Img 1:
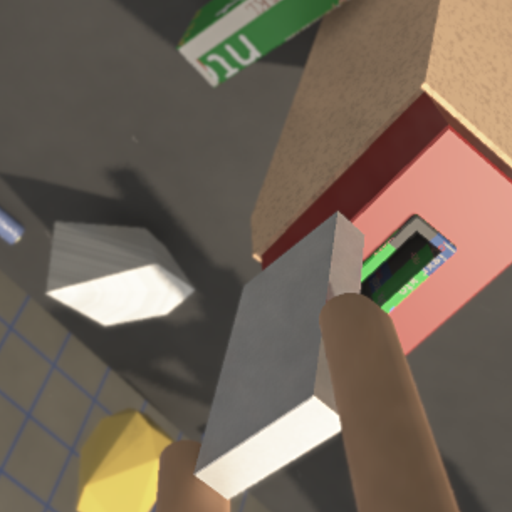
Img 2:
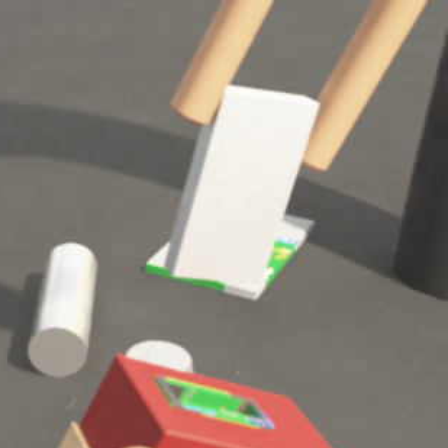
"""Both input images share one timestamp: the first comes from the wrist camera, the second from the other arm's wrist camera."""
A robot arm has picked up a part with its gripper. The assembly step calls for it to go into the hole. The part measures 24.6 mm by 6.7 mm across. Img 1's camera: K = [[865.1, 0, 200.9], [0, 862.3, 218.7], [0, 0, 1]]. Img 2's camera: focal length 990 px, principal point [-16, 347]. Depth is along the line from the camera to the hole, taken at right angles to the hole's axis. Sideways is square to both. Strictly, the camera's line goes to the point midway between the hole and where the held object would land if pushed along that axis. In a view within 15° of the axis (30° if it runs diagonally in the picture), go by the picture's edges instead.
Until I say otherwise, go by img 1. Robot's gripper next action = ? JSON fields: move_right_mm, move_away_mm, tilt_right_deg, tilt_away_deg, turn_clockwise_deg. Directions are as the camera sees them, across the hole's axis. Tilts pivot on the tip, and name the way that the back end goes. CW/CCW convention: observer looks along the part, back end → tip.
{"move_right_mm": 14.6, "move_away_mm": 21.6, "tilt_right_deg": 12, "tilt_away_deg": -4, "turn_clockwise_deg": -1}
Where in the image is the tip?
[302, 260]
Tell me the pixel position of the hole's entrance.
[385, 281]
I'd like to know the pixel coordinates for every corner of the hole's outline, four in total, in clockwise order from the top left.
[330, 310], [416, 230], [442, 251], [356, 330]
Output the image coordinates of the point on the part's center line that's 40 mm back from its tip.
[273, 417]
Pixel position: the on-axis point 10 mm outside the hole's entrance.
[393, 306]
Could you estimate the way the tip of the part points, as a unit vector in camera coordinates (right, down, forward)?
[0.20, -0.53, 0.83]
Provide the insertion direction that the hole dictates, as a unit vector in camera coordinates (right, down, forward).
[0.02, -0.43, 0.90]
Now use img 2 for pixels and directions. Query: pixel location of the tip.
[211, 275]
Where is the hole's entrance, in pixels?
[214, 400]
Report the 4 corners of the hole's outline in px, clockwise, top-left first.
[165, 381], [250, 402], [264, 420], [177, 399]
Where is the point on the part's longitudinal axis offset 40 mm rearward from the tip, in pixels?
[258, 121]
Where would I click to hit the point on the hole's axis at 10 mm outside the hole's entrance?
[234, 367]
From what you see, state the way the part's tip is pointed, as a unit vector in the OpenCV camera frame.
[-0.17, 0.88, 0.43]
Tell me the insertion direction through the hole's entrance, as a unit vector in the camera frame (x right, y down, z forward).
[-0.38, 0.83, 0.42]
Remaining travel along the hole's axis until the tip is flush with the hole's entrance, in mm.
21.5 mm
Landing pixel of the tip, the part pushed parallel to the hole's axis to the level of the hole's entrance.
[173, 345]
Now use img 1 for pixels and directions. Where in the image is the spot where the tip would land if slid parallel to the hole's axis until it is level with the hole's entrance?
[293, 210]
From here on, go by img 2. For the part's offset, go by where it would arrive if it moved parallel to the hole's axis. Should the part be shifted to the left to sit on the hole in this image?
No
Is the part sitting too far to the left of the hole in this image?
Yes
